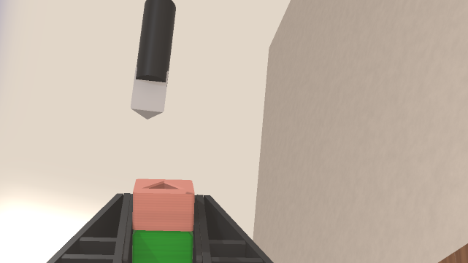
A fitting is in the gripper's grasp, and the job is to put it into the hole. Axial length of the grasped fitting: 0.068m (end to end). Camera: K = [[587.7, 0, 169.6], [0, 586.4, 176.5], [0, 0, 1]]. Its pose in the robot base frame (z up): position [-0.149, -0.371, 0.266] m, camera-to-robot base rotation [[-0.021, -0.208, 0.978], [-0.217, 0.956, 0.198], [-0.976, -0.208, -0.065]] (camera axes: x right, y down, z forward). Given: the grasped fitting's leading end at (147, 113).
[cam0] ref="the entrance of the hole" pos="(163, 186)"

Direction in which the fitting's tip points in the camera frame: [-0.11, 0.97, -0.23]
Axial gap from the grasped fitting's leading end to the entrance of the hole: 15.8 mm
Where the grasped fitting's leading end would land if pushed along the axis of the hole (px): (146, 178)
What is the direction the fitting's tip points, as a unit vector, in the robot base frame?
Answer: [-0.43, 0.90, -0.08]
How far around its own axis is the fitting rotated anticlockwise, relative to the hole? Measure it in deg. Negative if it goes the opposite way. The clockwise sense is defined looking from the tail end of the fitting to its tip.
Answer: -0.3
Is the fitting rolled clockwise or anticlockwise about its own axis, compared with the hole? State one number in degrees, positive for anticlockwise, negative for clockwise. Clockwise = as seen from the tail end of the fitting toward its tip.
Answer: -0.3
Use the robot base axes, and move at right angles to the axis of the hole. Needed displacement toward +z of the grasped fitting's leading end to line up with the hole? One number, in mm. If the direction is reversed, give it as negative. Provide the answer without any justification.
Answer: -4.1
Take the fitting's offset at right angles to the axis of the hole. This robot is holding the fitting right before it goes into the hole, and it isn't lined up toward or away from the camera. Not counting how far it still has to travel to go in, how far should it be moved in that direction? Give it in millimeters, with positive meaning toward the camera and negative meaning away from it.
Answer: +7.9 mm
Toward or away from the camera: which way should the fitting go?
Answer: Toward the camera
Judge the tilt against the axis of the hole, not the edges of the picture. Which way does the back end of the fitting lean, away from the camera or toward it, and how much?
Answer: Away from the camera, 24.8 degrees.
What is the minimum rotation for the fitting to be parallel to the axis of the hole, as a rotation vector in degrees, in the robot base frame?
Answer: [-6, -5, -24]
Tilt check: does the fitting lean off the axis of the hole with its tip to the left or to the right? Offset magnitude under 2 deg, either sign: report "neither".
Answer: Left
